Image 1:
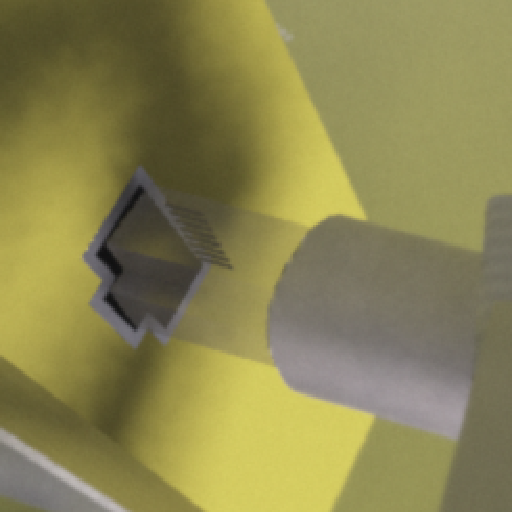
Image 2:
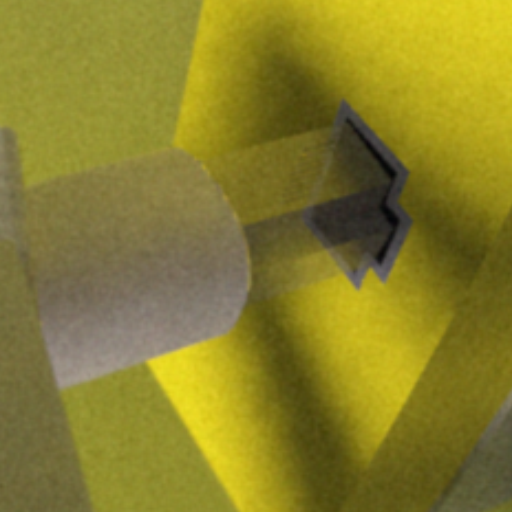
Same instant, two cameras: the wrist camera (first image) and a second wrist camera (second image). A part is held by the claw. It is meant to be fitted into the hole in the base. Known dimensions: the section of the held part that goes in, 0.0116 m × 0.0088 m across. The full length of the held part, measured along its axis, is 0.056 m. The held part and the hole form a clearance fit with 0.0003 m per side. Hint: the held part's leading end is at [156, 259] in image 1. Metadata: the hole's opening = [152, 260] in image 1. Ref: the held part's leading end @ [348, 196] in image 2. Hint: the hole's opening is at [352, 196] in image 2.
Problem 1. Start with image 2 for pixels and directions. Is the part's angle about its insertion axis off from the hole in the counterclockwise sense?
No.
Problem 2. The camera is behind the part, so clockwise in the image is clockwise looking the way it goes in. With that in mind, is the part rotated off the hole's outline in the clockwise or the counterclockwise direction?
It's rotated off in the clockwise direction.
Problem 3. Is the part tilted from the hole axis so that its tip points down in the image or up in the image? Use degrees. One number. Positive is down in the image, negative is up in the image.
-1
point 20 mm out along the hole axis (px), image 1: [368, 321]
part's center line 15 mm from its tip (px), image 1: [316, 303]
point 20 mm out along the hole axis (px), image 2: [149, 254]
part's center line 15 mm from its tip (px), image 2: [200, 240]
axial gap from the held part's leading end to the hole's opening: 0.2 mm
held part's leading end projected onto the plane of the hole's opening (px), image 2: [350, 195]
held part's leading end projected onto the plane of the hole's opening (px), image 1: [153, 258]
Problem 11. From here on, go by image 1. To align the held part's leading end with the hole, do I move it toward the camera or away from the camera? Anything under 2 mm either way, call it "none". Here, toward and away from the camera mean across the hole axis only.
none
